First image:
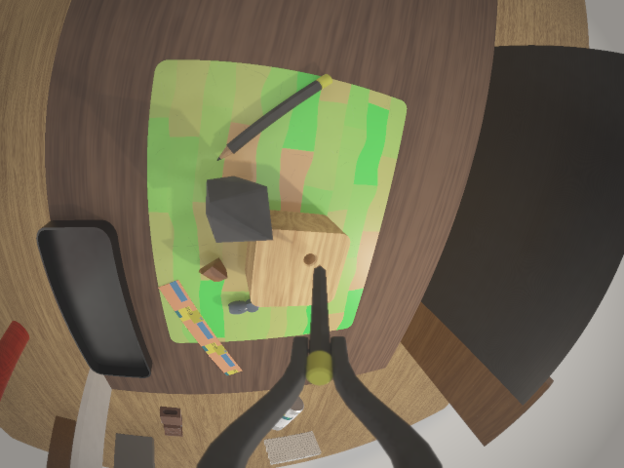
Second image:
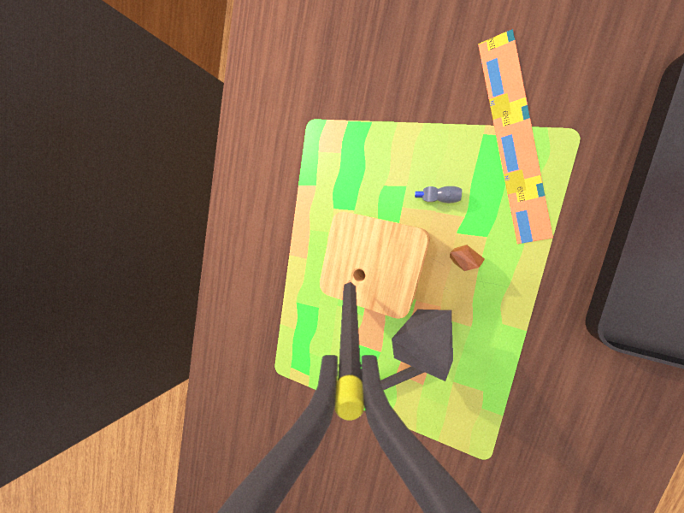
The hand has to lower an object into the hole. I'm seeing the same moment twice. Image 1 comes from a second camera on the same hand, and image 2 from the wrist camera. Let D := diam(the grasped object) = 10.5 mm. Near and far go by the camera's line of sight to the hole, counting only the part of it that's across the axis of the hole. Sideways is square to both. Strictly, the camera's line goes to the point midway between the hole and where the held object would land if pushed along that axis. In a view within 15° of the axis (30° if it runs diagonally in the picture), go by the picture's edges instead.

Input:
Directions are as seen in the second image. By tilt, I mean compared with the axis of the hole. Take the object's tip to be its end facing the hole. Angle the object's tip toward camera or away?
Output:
toward
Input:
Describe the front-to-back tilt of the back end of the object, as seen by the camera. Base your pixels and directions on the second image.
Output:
Leaning toward the camera
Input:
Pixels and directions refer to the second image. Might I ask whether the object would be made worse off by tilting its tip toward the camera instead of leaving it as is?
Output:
No
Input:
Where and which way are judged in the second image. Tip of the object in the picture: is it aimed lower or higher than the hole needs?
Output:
higher
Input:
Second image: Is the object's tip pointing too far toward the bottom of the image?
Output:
No
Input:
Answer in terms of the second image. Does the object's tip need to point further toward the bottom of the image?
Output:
Yes
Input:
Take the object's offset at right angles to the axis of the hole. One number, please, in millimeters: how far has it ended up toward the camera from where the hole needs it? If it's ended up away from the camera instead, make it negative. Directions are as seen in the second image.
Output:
-4.2 mm
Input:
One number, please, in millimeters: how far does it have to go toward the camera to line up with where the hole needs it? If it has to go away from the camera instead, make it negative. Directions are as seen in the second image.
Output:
+4.2 mm
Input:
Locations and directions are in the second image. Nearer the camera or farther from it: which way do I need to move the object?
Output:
Nearer the camera.
